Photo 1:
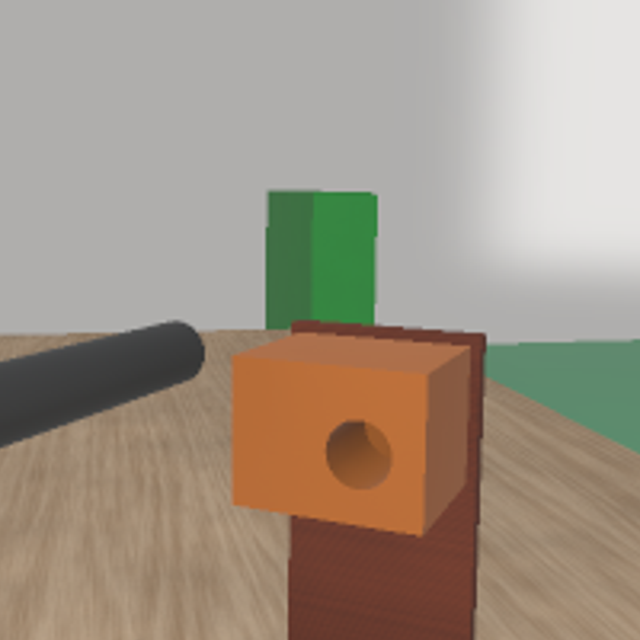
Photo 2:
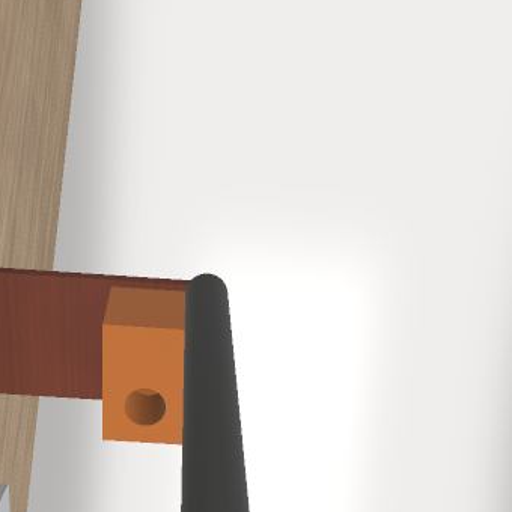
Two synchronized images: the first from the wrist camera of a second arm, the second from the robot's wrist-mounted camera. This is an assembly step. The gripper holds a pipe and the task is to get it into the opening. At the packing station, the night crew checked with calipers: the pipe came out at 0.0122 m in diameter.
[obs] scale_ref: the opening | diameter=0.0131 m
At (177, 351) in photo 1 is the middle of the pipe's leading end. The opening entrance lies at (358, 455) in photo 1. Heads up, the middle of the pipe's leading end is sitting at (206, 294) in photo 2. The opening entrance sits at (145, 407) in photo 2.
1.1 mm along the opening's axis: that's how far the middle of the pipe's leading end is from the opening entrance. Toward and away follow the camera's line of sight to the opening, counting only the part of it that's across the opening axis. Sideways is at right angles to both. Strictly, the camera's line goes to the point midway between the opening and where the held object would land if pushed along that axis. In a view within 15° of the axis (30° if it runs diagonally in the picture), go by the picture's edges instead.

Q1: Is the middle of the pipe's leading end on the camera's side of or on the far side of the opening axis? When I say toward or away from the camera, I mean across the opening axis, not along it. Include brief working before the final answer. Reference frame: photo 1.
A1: Photo 1: tip at (177, 351), opening at (358, 455)
Photo 2: tip at (206, 294), opening at (145, 407)
Let g be the gap along the axis, d the offset away from photo 1's camera, and s the offset downward in photo 1
s ≈ -32.1 mm
In photo 1 it looks 16.4 mm out along the axis: 0.44 g + 0.88 d + 0.2 s = 16.4
In photo 2 it looks -33.4 mm out along the axis: 0.47 g - 0.75 d + 0.46 s = -33.4
Solving: g = 1.0 mm, d = 25.4 mm
Final answer: Far side
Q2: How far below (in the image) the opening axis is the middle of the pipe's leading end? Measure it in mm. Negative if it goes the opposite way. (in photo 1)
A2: -32.1
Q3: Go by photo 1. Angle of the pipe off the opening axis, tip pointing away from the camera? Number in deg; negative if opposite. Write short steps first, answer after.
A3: Tip at (177, 351)
30 mm back along its center line: (78, 381)
If it were straight, that would be at (78, 381)
The difference has a component of 0.0 px towards the camera
At about 4.97 px/mm, that's 0.0 / 4.97 = 0.0 mm
Its rear end leans asin(0.0 / 30) = 0° that way
Final answer: 0
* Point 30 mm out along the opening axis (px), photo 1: (288, 508)
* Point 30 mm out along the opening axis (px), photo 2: (140, 457)
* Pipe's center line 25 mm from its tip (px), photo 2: (207, 328)
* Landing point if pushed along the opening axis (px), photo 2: (206, 293)
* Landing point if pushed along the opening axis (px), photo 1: (180, 350)
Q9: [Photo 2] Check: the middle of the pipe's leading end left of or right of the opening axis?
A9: Right
